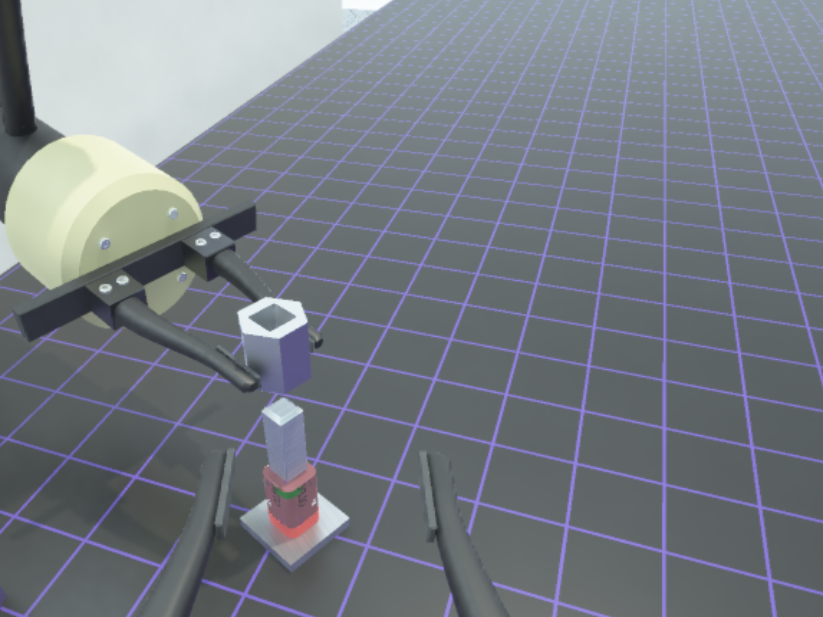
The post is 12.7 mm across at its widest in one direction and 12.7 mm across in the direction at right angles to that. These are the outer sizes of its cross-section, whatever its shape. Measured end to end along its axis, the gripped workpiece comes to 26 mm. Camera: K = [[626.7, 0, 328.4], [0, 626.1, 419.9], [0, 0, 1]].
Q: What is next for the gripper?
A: It's lined up and straight, so guide it straight on.
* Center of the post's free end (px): (281, 407)
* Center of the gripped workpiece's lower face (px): (278, 372)
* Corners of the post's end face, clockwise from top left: (264, 407), (283, 395), (299, 407), (280, 419)
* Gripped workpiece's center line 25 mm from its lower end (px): (272, 320)
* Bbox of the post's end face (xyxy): [264, 395, 299, 419]
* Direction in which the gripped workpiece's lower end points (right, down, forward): [0.03, 0.72, 0.69]
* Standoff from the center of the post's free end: 18.2 mm
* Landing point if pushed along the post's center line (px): (282, 407)
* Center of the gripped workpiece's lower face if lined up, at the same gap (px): (278, 373)
